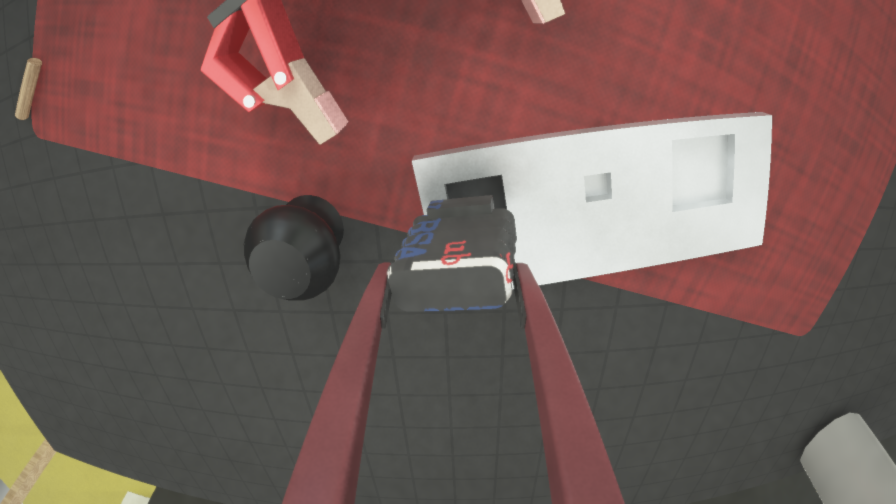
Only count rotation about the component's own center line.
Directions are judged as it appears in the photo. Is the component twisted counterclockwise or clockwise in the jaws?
Counterclockwise
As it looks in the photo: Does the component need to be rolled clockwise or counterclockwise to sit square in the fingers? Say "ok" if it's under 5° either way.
Clockwise
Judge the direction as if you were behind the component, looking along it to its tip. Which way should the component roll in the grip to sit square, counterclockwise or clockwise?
Clockwise
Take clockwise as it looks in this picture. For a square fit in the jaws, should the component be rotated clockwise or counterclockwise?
Clockwise
